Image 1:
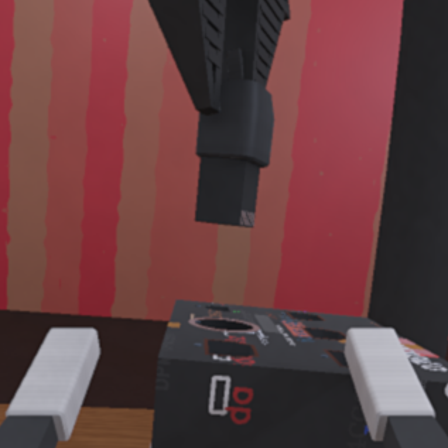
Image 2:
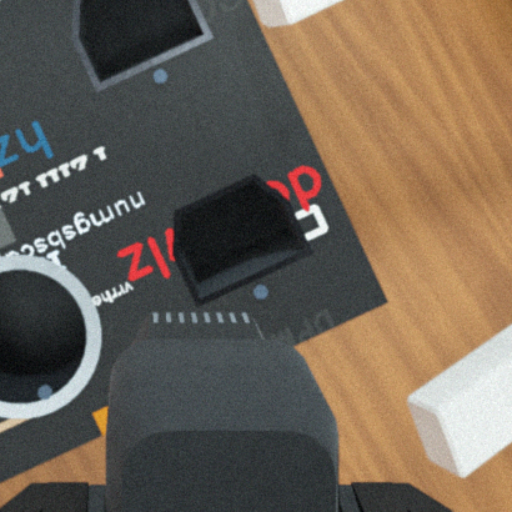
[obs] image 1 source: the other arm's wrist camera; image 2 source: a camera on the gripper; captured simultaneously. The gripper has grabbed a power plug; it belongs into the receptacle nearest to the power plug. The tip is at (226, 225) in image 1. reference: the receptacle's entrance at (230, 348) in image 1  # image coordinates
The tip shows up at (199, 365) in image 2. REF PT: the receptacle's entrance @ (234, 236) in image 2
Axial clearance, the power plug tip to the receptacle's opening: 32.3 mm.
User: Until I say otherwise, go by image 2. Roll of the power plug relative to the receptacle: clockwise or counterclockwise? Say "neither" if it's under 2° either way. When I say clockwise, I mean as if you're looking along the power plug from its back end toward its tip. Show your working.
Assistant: Across its tip, its midline runs from (125, 365) to (272, 365)
Matched to the receptacle, that would run from (132, 396) to (265, 334)
So it's rolled about 25° clockwise
=> Clockwise
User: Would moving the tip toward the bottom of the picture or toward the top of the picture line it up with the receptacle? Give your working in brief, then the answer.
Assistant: Tip at (199, 365), receptacle at (234, 236)
Gap along the axis ≈ 32.3 mm
Pushed straight in, it lands at (185, 289)
Its miss has a component of 52.9 px toward the bottom of the picture
Scale that way ≈ 6.88 px/mm
Offset = 52.9 / 6.88 = 7.7 mm
=> Up
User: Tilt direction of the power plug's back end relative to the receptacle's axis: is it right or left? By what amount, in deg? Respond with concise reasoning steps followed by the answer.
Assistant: Tip at (199, 365)
30 mm back along its center line: (223, 492)
If it were straight, that would be at (223, 492)
The difference has a component of 0.0 px left
At about 12.4 px/mm, that's 0.0 / 12.4 = 0.0 mm
Its back end leans asin(0.0 / 30) = 0° that way
=> 0°
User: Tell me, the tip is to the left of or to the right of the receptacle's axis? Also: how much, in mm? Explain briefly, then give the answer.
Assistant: Tip at (199, 365), receptacle at (234, 236)
Gap along the axis ≈ 32.3 mm
Pushed straight in, it lands at (185, 289)
Its miss has a component of 49.7 px left
Scale that way ≈ 6.88 px/mm
Offset = 49.7 / 6.88 = 7.2 mm
=> Left, 7.2 mm
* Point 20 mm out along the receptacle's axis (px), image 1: (238, 274)
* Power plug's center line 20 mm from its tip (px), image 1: (234, 149)
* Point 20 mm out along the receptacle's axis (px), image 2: (250, 269)
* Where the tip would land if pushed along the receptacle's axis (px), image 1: (215, 339)
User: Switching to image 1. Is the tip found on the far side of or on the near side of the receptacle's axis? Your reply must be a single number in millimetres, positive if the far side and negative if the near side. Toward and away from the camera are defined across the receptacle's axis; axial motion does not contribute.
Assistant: 9.5
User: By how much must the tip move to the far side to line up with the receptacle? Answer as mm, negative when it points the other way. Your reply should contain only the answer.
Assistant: -9.5
